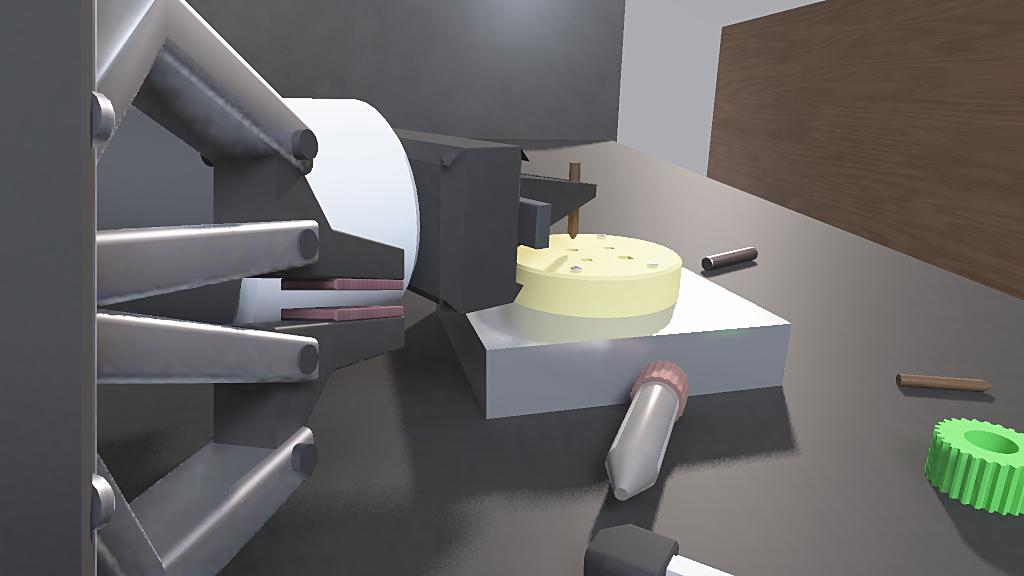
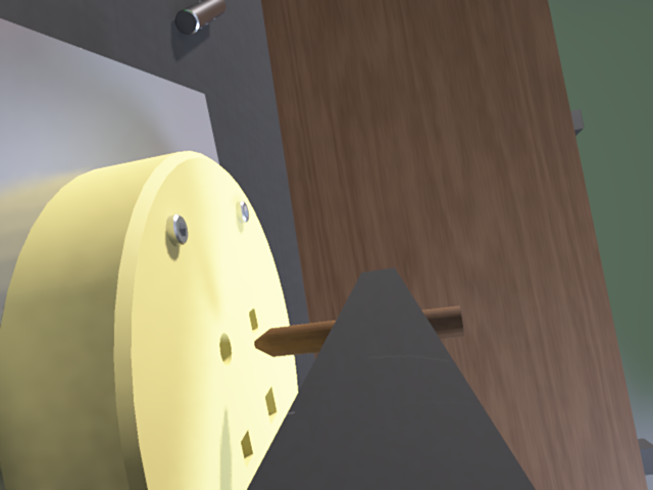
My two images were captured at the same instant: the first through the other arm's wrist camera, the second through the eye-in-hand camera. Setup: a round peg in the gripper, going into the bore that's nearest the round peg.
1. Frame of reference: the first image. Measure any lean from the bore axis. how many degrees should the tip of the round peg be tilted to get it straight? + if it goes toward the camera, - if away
+1.9°
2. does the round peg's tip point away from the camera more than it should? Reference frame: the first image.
yes
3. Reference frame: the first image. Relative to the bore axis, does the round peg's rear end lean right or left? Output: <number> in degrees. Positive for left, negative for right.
0.8
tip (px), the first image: (572, 238)
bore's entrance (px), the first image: (572, 249)
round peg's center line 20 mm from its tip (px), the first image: (574, 193)
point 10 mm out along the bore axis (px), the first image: (573, 227)
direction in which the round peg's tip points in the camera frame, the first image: [0.00, 0.95, 0.32]
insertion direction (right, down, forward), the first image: [-0.02, 0.96, 0.29]
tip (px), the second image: (255, 344)
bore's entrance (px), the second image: (225, 349)
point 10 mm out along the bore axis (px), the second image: (283, 340)
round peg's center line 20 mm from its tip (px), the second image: (375, 330)
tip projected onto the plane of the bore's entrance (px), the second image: (226, 348)
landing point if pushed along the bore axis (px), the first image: (572, 249)
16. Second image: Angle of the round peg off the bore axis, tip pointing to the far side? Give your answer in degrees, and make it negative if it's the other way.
0.9
